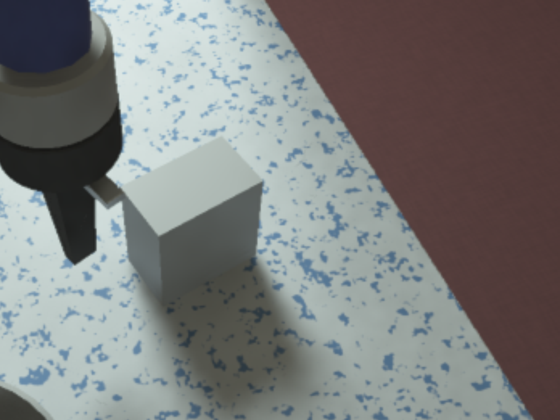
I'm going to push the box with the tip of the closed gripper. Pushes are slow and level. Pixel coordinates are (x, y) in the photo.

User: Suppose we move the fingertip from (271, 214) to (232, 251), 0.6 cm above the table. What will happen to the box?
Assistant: It slides, and turns clockwise by about 10° (seen from above).
